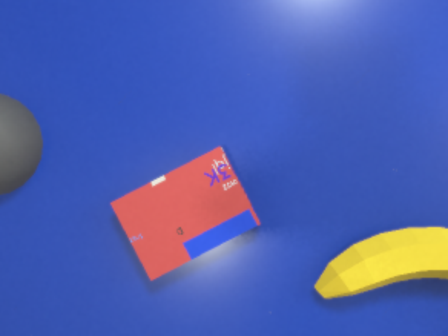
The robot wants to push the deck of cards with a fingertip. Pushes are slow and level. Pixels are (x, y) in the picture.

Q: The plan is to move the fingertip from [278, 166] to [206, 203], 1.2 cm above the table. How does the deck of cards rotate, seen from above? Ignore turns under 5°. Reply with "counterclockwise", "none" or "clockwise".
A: none
